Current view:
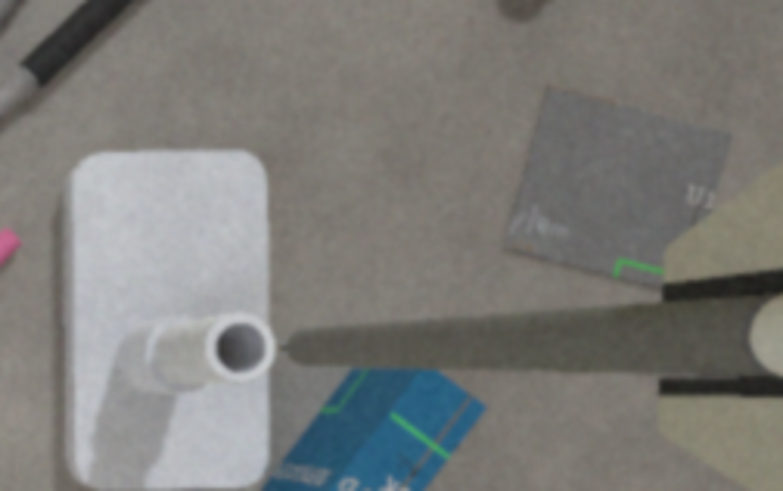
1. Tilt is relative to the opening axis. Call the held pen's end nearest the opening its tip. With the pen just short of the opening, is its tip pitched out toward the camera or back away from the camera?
Back away from the camera
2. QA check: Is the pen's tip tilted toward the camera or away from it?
The tip is tilted 5° away from the camera.
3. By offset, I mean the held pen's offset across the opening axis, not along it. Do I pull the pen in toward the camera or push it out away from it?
Pull it in toward the camera, 1.4 mm.
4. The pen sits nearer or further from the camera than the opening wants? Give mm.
Further, 1.4 mm.
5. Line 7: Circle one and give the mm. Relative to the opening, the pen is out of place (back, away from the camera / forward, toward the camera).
Back, away from the camera, 1.4 mm
